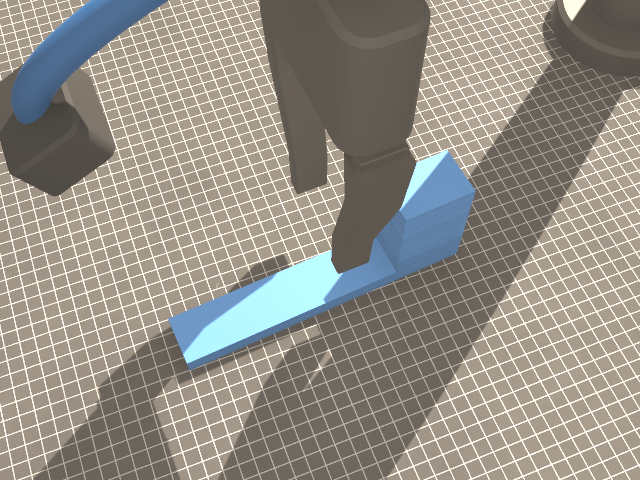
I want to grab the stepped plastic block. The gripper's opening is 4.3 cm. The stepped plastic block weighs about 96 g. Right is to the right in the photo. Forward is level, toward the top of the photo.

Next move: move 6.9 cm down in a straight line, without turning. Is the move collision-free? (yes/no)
no
